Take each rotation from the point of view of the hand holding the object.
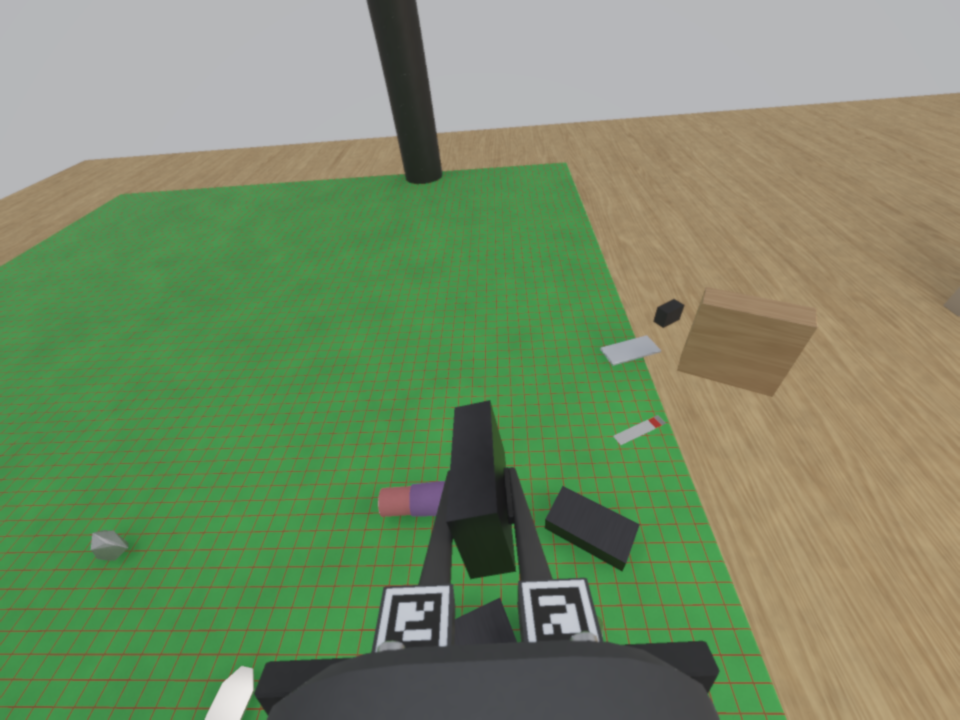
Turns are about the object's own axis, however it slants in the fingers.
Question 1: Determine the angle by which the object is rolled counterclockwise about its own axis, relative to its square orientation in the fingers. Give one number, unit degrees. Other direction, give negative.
12
